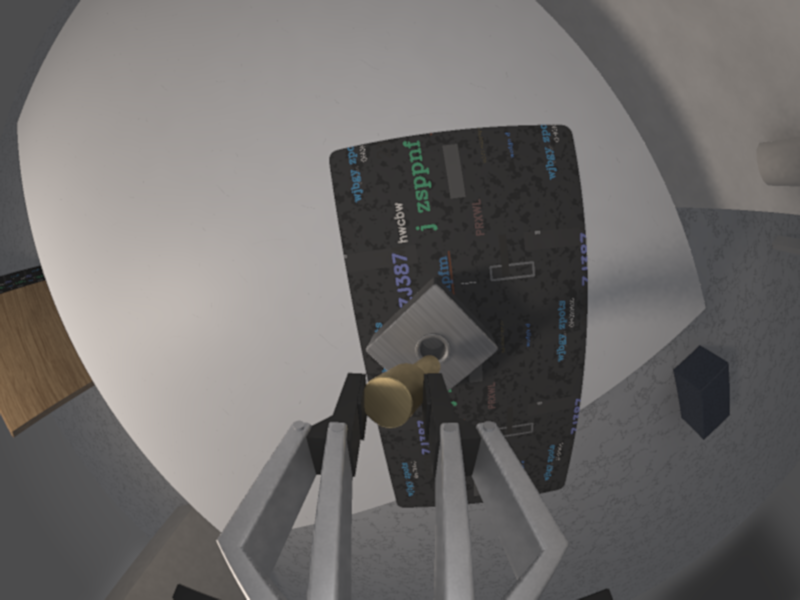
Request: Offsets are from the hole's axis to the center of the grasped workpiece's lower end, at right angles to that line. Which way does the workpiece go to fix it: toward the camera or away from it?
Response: Toward the camera, 5.0 mm.
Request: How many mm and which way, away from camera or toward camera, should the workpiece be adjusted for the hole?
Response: 5.0 mm toward the camera.
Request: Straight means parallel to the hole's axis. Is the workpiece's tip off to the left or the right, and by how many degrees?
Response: The right, 13°
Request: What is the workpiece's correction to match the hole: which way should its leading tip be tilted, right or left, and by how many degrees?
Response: Left, 13 degrees
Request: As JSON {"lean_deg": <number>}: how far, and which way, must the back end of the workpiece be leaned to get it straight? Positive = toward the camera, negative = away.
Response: {"lean_deg": -14}
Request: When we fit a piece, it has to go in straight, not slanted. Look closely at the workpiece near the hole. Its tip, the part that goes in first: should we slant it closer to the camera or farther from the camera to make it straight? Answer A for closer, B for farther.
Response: A
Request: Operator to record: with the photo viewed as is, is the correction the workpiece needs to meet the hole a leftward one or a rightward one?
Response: Rightward
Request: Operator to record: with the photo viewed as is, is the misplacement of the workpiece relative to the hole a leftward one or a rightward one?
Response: Leftward
